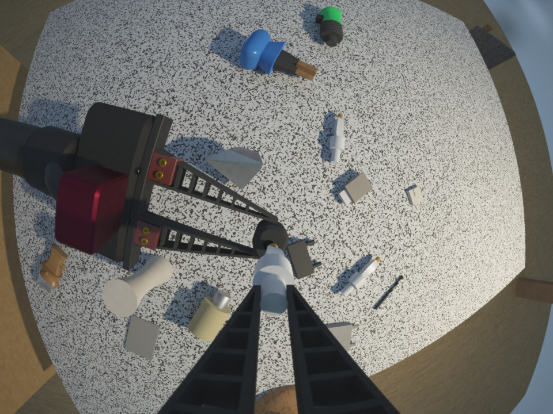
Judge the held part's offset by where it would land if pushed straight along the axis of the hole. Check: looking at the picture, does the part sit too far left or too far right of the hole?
Too far right
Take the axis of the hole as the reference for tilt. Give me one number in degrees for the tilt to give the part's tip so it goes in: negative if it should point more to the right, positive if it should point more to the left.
+5°
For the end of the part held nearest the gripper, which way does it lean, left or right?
left
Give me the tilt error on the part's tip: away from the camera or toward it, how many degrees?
Away from the camera, 5°
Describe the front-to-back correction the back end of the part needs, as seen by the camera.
Leaning away from the camera
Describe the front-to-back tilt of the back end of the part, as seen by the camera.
Leaning toward the camera
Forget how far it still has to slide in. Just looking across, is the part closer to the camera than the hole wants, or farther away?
farther away
